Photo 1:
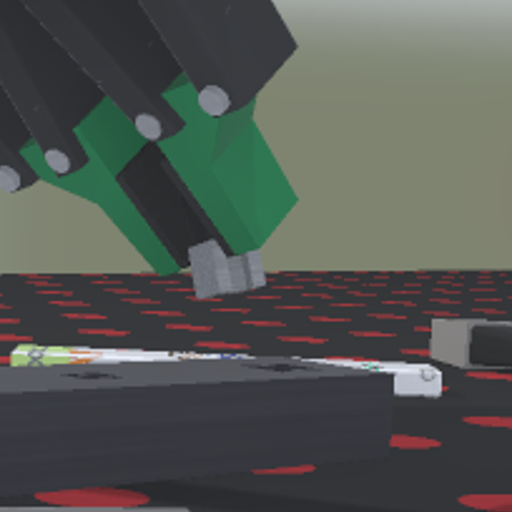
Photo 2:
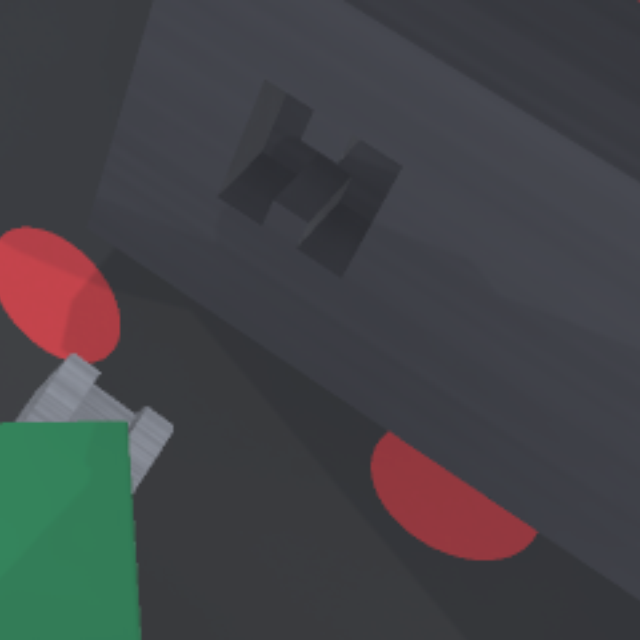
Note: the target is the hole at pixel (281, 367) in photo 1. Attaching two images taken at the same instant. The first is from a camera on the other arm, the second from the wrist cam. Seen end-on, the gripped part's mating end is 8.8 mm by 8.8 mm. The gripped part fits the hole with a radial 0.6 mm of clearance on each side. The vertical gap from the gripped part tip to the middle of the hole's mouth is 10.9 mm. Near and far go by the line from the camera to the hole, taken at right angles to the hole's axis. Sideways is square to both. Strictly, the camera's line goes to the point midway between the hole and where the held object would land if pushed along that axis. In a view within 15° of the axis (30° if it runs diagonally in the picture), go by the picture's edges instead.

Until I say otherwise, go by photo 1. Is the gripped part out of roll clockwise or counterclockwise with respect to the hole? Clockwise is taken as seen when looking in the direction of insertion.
Clockwise

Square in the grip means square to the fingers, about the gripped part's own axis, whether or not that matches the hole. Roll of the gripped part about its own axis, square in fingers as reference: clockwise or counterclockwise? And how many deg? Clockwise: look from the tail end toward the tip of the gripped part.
Clockwise, 16°

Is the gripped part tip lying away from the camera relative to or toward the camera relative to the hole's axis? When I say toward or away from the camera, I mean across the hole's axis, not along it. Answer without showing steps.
Away

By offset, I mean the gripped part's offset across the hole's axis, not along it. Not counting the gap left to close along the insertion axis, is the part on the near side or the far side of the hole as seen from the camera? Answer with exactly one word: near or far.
far

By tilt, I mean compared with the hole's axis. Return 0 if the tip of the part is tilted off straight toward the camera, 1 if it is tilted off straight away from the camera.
0

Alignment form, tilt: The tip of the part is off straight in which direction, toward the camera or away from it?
The tip is off straight by 6° toward the camera.

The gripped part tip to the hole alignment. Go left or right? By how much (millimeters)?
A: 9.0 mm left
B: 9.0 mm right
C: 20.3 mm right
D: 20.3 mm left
B

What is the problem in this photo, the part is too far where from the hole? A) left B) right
A

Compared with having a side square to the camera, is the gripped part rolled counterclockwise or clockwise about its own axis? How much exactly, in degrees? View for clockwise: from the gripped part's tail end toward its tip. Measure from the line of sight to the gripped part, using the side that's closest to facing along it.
Counterclockwise, 28°

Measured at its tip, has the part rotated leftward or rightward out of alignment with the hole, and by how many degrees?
Rightward, 14°

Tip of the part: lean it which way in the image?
Left
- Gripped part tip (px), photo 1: [231, 292]
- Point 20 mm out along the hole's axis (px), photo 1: [288, 243]
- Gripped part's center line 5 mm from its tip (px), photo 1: [225, 263]
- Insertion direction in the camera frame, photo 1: [-0.06, 1.00, 0.08]
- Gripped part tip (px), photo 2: [105, 405]
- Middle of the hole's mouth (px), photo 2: [304, 182]
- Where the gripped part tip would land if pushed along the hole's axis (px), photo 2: [187, 318]
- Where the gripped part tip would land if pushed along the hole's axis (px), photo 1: [228, 356]
